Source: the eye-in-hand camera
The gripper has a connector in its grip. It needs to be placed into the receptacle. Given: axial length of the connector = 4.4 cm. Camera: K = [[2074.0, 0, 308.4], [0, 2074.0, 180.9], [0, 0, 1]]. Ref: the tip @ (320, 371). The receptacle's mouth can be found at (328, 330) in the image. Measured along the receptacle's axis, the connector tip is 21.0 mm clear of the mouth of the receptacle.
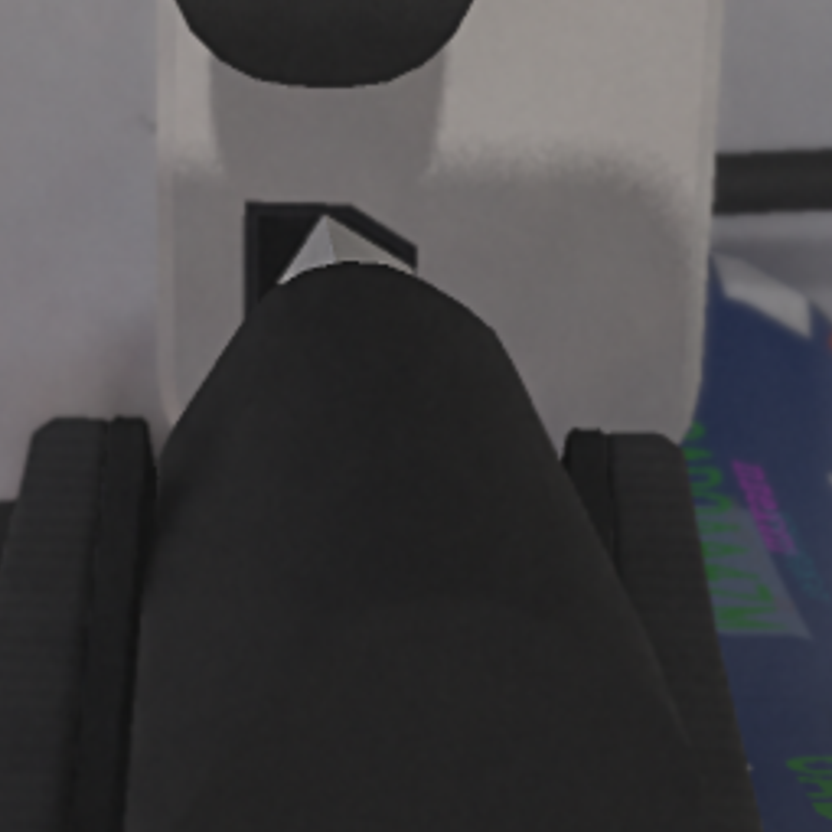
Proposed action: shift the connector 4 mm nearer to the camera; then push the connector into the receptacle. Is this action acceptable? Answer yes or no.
No. That move goes the wrong way. Swing the connector's tail end 5 degrees to the left, pivoting on its tip. Twist it 32 degrees anticlockwise, as seen from its tail end. Move the connector 4 mm further from the camera. Then guide it straight in.
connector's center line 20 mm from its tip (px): (349, 535)
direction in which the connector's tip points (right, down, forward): [-0.05, -0.21, 0.98]
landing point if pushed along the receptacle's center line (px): (329, 256)
